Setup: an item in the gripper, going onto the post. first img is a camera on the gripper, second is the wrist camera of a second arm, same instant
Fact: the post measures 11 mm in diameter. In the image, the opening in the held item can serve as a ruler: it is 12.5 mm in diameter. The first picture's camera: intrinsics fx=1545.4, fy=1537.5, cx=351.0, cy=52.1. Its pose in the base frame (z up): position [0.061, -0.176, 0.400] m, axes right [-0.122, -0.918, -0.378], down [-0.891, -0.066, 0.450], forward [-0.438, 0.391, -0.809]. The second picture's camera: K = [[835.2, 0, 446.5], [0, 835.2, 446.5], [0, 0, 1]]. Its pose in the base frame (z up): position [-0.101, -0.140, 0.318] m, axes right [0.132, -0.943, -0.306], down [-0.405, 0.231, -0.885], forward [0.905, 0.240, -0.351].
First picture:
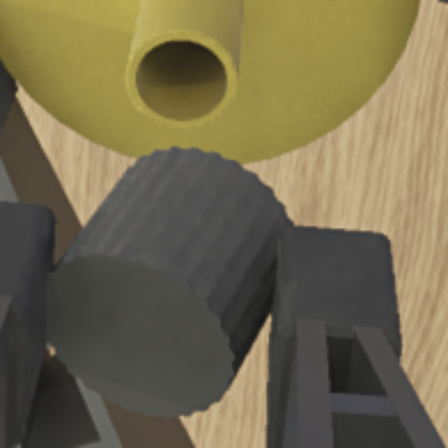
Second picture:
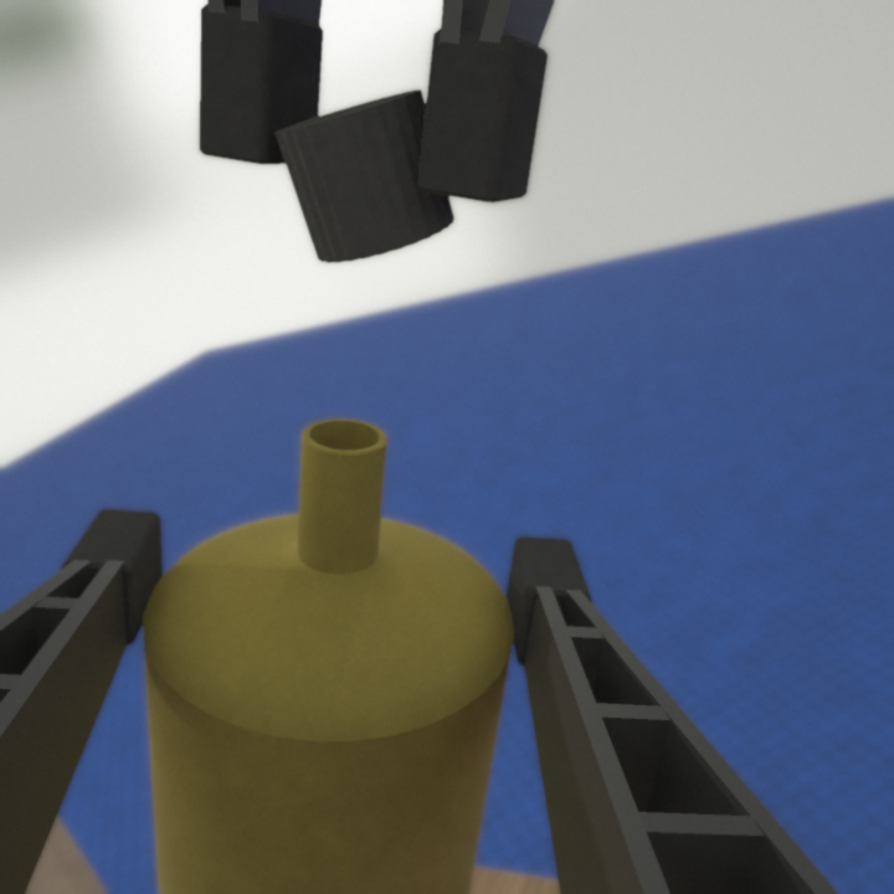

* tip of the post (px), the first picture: [181, 80]
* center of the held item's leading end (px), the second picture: [386, 238]
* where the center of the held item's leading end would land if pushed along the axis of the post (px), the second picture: [371, 442]
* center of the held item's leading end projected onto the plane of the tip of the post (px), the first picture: [220, 86]
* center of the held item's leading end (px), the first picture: [206, 227]
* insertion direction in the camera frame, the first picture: [-0.03, -0.44, 0.90]
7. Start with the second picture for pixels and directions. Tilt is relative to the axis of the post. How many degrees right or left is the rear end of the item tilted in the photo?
21° left.
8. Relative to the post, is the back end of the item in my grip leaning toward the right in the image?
No
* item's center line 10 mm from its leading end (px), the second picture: [359, 148]
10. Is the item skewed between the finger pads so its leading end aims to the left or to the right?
right
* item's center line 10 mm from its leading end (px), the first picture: [156, 304]
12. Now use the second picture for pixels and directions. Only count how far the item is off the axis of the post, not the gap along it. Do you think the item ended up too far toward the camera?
Yes
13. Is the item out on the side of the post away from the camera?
No
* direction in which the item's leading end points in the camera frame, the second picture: [0.26, 0.87, 0.43]
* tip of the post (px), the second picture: [344, 434]
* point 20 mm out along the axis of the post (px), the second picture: [353, 281]
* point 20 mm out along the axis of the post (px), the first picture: [165, 186]
